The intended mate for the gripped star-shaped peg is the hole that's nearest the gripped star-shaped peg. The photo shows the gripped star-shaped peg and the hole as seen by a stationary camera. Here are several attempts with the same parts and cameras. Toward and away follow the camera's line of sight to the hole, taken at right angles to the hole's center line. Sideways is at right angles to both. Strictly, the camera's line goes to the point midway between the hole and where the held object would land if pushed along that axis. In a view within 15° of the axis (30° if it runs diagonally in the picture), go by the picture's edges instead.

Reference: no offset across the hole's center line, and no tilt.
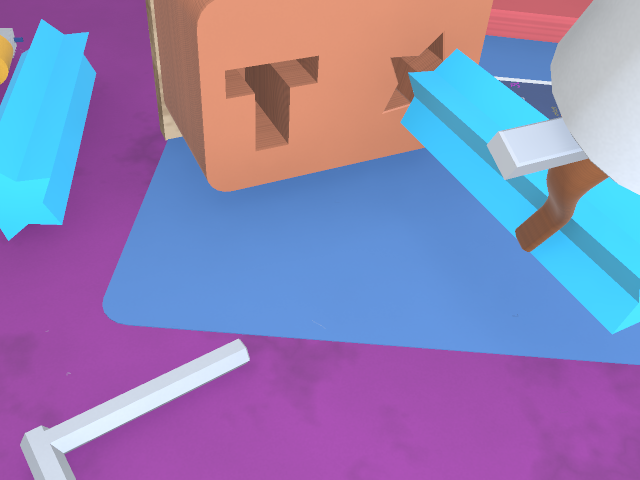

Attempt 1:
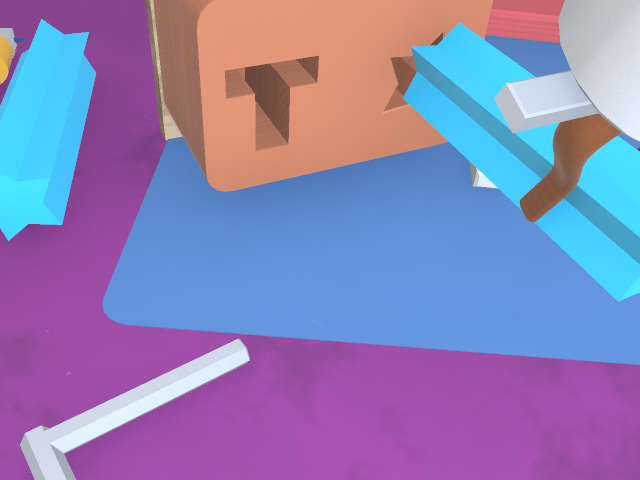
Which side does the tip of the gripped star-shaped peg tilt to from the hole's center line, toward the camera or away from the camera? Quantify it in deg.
0°
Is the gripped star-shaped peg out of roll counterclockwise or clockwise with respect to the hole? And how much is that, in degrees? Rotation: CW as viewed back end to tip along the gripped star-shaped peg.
0°
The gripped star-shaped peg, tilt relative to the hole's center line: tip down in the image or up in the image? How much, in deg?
0°
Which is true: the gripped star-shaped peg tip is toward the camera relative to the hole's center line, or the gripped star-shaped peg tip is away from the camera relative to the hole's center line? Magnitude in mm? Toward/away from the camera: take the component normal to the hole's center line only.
toward, 3.3 mm
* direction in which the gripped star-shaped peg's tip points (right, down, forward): [-0.42, -0.62, 0.67]
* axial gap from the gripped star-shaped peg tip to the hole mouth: 6.1 mm

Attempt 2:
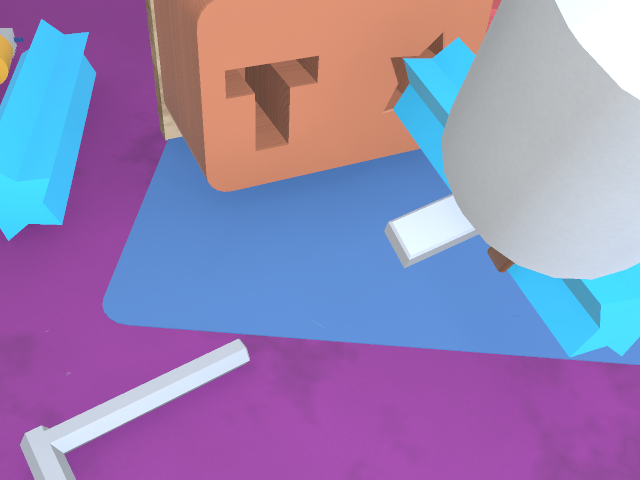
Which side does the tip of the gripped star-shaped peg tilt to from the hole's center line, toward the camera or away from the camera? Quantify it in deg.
away, 2°
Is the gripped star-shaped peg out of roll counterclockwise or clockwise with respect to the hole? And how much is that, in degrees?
clockwise, 1°
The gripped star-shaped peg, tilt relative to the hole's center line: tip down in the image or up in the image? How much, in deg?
up, 6°
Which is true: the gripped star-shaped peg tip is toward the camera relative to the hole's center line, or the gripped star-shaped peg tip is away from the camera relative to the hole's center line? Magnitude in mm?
toward, 10.8 mm
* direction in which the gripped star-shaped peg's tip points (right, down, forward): [-0.32, -0.68, 0.66]
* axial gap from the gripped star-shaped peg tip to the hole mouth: 16.1 mm
